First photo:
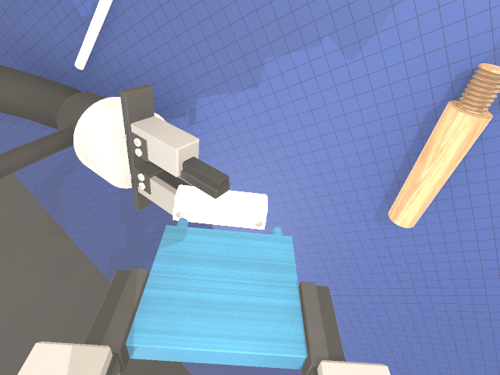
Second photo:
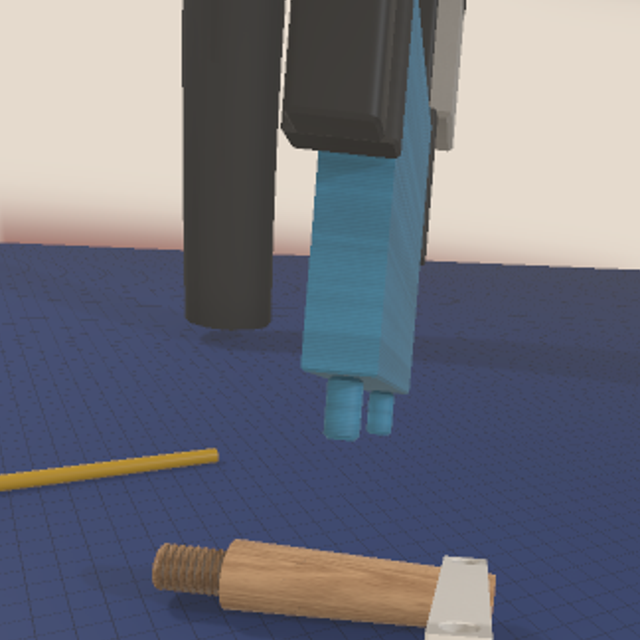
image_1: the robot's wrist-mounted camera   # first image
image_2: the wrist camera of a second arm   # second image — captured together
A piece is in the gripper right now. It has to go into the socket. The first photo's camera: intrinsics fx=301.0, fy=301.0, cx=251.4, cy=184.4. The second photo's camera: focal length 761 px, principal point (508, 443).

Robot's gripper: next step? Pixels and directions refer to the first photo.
Shift the piece 6 mm to the left and 19 mm further from the camera. Then guide it straight in.
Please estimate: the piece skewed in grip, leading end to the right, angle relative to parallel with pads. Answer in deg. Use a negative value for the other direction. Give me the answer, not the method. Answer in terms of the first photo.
0
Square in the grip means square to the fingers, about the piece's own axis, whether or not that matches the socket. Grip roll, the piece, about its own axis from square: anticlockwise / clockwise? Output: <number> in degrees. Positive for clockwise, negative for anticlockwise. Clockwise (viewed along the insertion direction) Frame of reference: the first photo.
0
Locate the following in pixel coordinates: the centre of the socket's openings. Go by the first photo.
(219, 219)
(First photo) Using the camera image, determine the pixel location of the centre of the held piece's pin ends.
(230, 225)
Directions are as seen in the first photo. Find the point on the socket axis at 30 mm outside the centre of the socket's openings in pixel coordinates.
(213, 258)
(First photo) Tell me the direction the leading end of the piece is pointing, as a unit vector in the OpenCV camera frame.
[0.01, -0.59, 0.80]
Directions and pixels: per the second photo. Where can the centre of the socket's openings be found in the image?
(462, 587)
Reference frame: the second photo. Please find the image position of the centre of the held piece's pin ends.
(363, 436)
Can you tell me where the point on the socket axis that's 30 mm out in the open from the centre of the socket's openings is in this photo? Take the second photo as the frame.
(478, 403)
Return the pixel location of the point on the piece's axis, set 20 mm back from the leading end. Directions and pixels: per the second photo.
(373, 318)
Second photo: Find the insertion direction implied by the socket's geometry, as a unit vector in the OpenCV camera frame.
[-0.09, 1.00, 0.02]
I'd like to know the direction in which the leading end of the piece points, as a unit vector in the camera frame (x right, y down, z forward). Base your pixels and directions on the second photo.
[-0.09, 1.00, 0.02]
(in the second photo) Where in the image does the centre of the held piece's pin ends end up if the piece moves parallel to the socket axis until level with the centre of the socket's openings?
(352, 570)
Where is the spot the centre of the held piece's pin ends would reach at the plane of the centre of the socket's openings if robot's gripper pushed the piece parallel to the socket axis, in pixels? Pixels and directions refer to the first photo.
(233, 197)
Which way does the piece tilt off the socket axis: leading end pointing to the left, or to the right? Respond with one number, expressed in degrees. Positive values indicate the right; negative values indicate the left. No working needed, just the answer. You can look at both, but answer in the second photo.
0
